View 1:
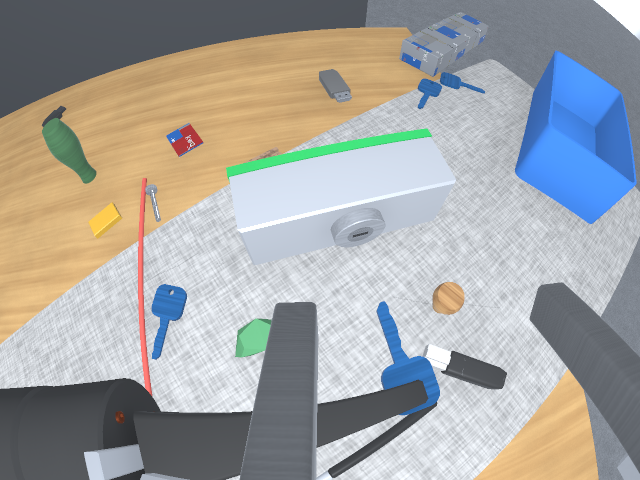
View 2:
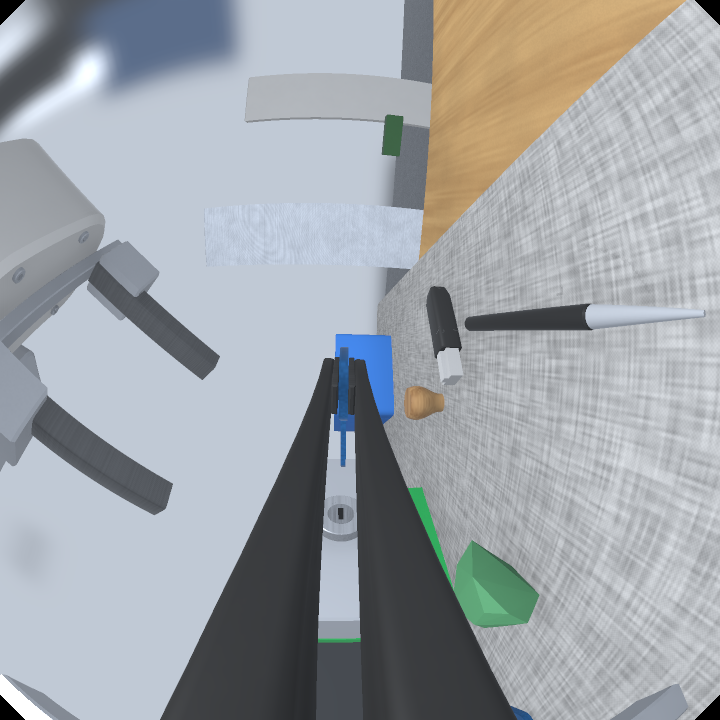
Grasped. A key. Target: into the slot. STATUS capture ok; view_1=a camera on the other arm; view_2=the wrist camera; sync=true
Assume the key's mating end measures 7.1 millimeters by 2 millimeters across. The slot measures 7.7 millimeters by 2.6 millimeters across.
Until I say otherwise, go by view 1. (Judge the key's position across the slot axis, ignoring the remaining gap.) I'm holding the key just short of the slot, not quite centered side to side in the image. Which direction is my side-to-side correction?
Rightward.

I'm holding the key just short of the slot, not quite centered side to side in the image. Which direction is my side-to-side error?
Leftward.
